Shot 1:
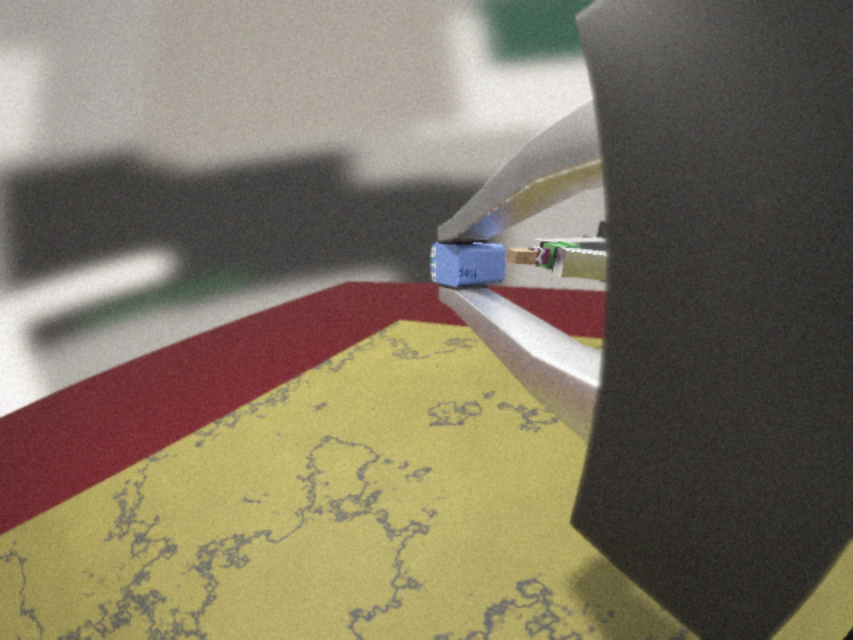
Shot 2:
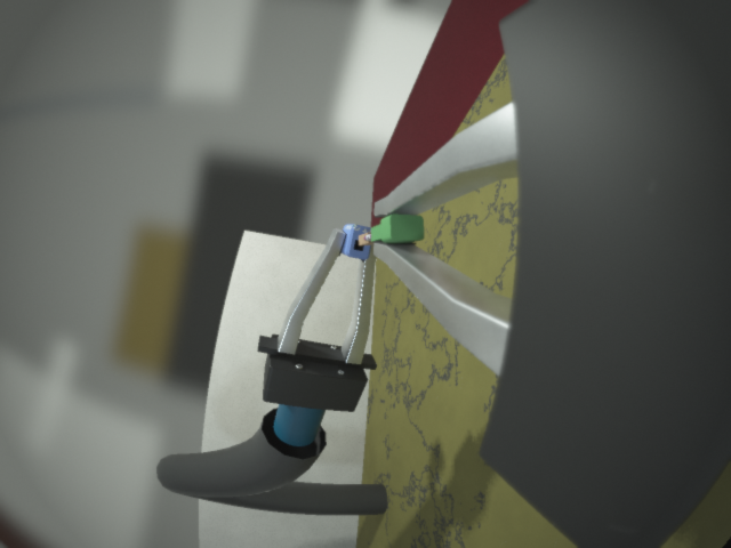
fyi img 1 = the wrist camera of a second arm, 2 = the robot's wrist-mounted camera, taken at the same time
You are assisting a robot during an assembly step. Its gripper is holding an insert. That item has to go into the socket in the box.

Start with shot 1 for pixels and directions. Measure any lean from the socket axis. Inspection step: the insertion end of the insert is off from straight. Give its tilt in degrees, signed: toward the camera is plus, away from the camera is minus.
9°

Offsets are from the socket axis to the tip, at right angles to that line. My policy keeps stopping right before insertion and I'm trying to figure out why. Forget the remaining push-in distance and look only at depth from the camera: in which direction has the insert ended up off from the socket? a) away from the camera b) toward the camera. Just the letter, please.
a

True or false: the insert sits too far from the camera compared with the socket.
True

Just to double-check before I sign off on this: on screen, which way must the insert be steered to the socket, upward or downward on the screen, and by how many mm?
Downward, 2.1 mm

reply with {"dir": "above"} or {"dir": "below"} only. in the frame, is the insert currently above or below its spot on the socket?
{"dir": "above"}

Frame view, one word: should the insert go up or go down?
down
